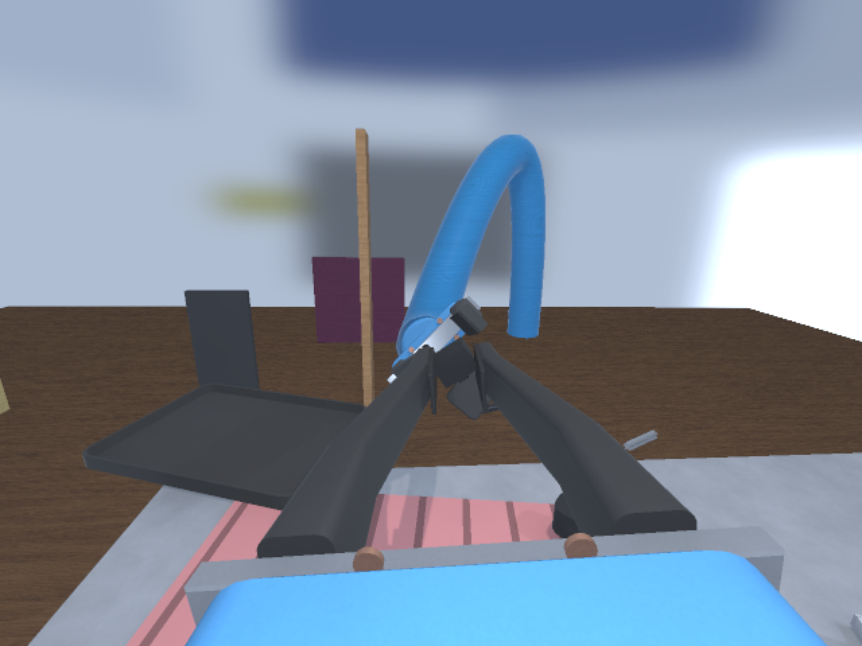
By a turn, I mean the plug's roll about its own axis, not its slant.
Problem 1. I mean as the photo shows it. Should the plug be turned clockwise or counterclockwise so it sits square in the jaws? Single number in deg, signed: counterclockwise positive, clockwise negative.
-29
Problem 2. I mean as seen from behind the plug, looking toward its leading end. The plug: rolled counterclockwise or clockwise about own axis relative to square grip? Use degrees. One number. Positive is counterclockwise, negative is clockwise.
29
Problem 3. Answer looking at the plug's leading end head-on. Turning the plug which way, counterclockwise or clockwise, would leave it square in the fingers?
Counterclockwise
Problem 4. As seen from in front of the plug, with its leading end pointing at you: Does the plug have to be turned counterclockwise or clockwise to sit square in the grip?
Counterclockwise
